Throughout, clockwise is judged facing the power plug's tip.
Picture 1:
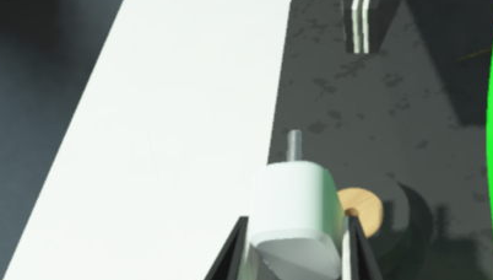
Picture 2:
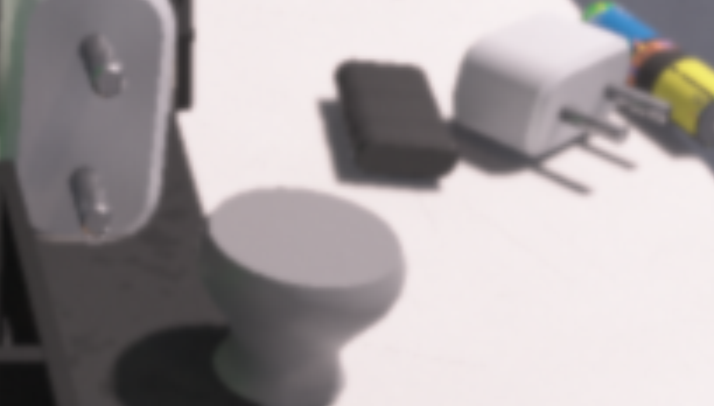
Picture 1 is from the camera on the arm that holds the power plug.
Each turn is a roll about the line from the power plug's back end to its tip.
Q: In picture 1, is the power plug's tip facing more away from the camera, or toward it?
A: away
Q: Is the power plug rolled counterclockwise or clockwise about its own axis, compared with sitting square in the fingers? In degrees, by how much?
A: 10° clockwise
